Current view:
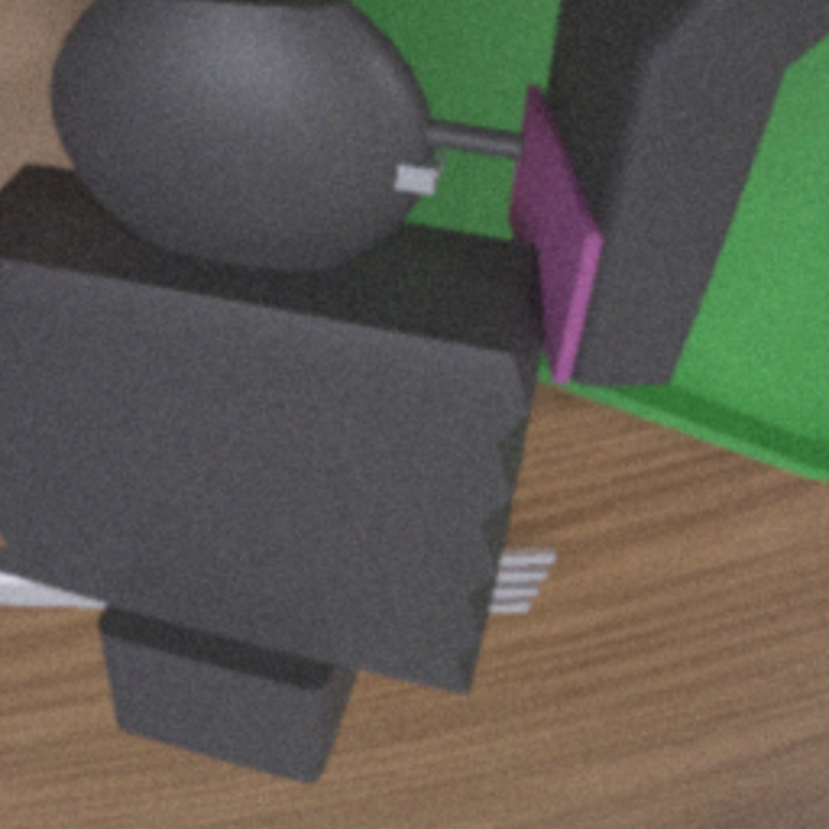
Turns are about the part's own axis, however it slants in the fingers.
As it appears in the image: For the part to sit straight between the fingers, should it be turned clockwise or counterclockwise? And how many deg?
Counterclockwise, 18°

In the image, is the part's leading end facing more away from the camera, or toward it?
Away

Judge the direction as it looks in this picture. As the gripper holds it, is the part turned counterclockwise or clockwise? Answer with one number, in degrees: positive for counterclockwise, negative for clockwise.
-18
